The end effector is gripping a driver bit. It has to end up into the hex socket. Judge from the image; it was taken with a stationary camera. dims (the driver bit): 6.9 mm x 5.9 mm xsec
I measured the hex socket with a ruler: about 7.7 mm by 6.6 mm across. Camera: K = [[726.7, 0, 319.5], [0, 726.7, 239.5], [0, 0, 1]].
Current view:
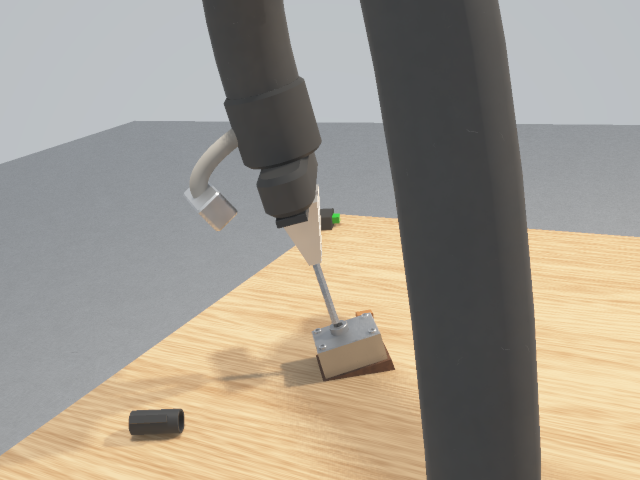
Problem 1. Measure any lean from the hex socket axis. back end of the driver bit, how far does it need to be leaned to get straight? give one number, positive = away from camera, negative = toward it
-15°
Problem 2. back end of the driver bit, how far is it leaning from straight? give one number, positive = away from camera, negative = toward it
+15°
